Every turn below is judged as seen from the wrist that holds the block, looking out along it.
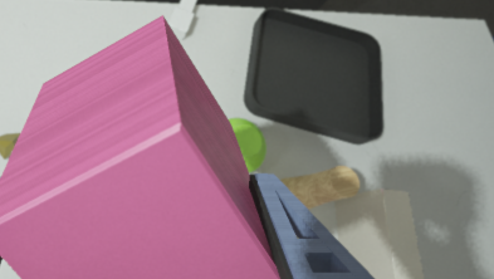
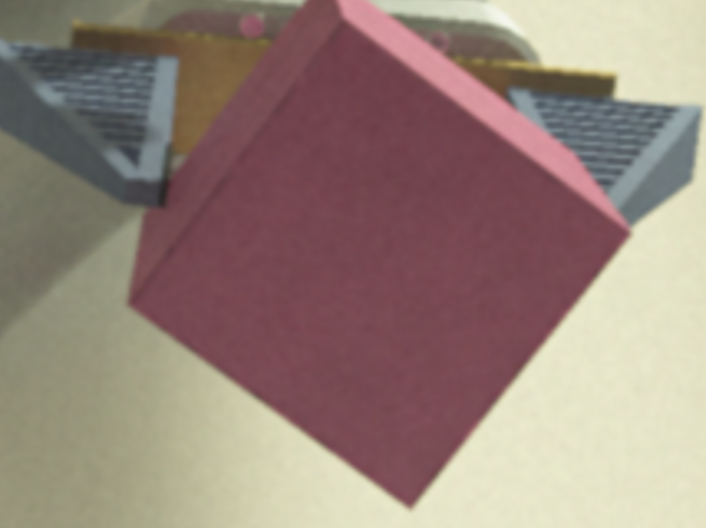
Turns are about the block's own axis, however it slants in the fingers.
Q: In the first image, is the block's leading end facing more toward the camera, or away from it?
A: Away
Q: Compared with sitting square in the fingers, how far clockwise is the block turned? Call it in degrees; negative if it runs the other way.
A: -31
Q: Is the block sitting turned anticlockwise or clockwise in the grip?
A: Anticlockwise
